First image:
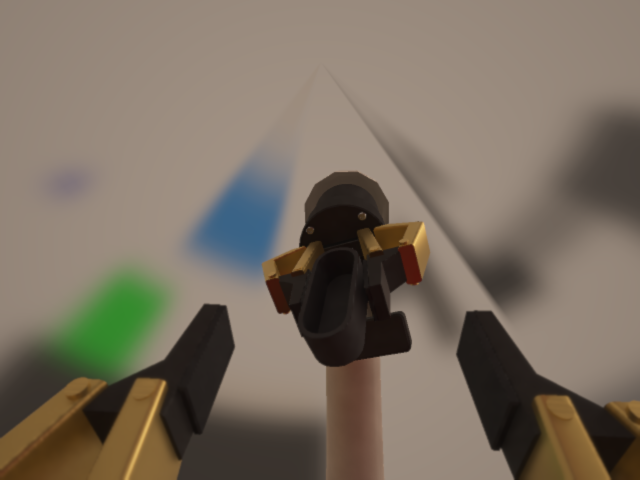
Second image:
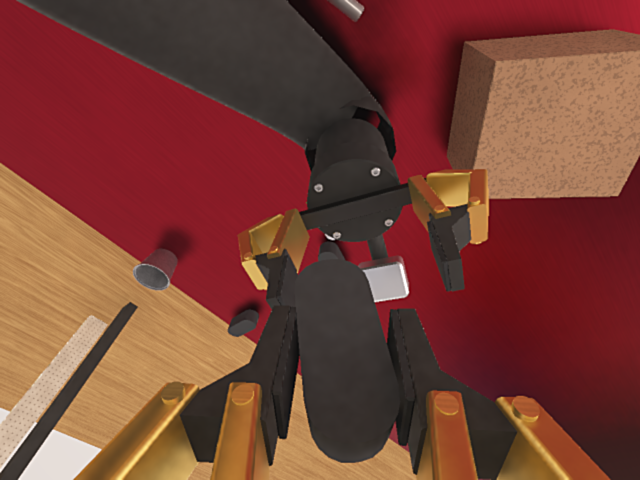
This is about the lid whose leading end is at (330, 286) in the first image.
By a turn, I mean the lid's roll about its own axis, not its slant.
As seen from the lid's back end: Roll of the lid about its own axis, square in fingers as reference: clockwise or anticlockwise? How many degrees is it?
anticlockwise, 10.3 degrees
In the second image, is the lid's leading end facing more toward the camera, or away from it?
away
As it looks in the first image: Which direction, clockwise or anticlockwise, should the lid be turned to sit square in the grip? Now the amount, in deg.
anticlockwise, 10.3 degrees
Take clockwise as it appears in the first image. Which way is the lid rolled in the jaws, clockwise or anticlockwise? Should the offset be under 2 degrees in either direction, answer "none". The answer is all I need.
clockwise
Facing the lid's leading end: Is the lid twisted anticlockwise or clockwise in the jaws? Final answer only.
clockwise
